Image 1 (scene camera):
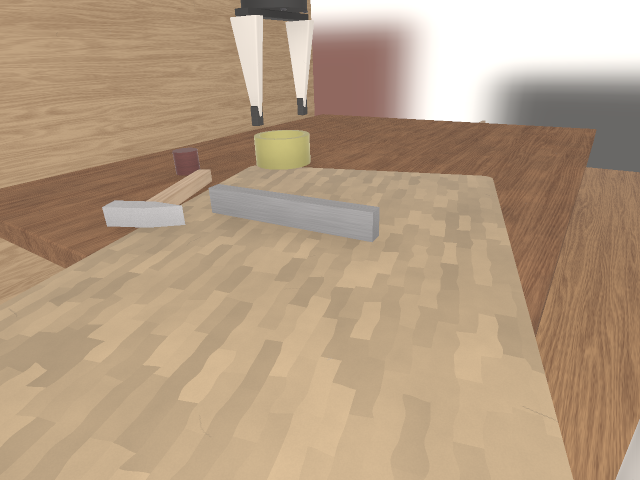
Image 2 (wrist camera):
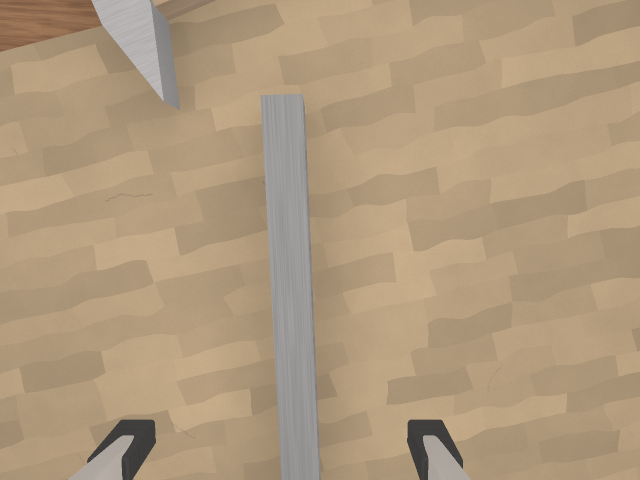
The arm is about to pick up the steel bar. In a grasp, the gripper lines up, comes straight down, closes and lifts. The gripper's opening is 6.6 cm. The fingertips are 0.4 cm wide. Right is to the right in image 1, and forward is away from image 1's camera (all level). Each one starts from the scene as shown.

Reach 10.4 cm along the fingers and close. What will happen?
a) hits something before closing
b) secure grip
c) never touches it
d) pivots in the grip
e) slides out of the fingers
b

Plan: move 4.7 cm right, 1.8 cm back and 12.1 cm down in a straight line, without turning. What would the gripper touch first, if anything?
The table

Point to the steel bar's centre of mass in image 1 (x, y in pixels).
[287, 210]
